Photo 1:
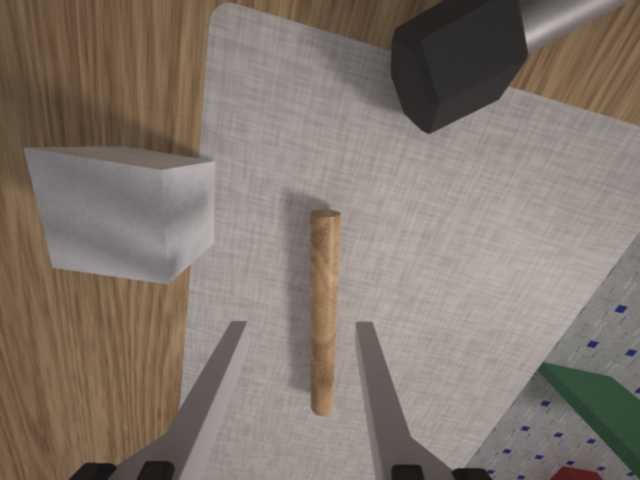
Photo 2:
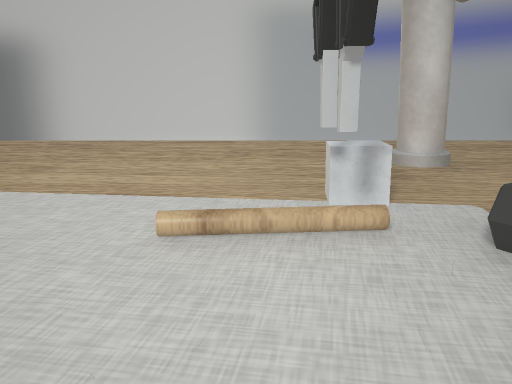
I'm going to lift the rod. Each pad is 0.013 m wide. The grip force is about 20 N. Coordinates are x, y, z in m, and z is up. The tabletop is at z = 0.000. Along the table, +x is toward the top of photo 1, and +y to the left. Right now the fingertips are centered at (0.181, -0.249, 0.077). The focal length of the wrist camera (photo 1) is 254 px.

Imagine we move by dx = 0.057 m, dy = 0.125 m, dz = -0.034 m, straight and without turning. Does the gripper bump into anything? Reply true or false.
true

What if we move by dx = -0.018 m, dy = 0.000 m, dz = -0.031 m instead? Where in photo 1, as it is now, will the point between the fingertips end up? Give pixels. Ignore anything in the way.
(307, 320)

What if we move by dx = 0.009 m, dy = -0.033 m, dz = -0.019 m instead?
(370, 292)

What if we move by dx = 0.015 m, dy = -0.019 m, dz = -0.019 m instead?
(343, 282)

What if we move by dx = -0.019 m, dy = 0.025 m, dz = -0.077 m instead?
(277, 281)

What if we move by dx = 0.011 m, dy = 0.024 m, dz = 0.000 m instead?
(244, 311)

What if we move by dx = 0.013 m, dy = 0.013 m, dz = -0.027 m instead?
(280, 275)

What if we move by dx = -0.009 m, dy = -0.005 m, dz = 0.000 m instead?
(312, 349)
